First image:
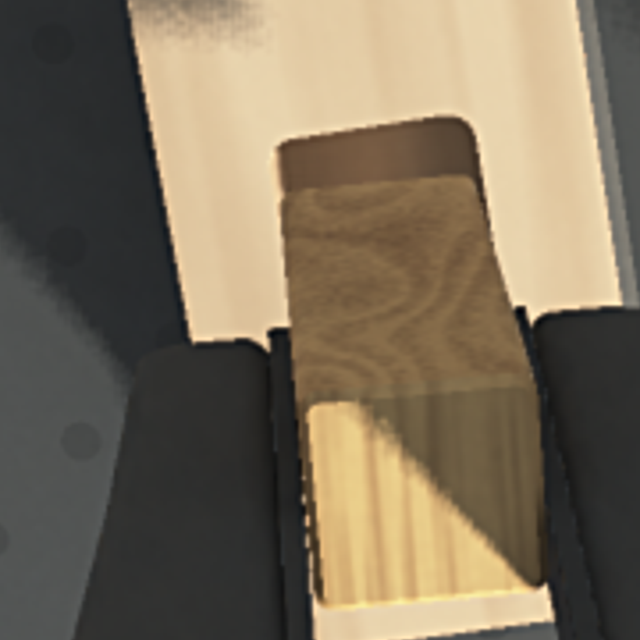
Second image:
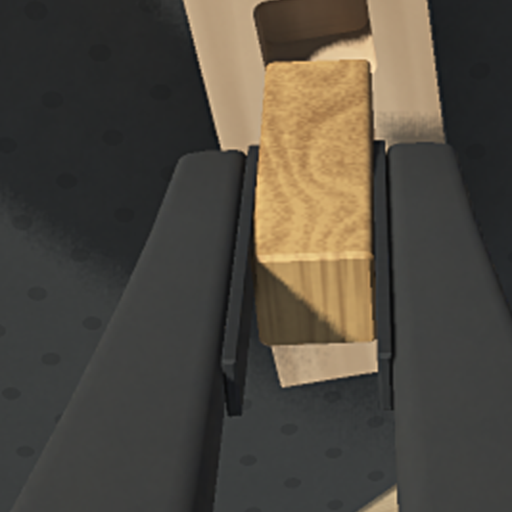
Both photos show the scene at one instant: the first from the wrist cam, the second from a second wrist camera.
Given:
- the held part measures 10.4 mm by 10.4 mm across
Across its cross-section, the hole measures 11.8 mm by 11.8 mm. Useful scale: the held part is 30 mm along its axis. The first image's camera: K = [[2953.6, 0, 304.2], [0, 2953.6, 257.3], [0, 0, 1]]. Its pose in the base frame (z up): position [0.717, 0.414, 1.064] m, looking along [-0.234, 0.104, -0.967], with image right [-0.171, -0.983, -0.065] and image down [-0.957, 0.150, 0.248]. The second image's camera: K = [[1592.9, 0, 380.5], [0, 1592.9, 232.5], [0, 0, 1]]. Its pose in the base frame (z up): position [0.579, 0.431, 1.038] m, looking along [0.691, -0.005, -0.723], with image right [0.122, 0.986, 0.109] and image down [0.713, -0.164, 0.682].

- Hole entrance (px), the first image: [384, 228]
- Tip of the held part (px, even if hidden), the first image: [383, 273]
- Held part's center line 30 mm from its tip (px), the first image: [424, 495]
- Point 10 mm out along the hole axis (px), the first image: [377, 273]
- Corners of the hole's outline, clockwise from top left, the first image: [263, 143], [472, 110], [504, 312], [299, 343]
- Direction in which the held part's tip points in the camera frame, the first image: [-0.03, -0.32, 0.95]
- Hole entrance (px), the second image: [316, 39]
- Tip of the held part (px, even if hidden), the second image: [321, 102]
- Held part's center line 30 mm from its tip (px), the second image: [315, 301]
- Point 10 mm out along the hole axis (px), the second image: [324, 99]
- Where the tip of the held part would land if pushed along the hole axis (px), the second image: [313, 40]
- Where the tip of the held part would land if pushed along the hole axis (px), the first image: [390, 227]

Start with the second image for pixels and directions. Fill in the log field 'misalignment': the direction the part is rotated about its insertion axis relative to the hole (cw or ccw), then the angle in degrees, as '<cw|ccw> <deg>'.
cw 5

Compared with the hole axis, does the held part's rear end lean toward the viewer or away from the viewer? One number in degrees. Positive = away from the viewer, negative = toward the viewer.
-5

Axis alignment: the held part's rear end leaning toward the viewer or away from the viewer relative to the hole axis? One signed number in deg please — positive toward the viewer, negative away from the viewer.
5

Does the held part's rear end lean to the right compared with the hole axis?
No

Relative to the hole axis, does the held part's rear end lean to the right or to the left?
Left
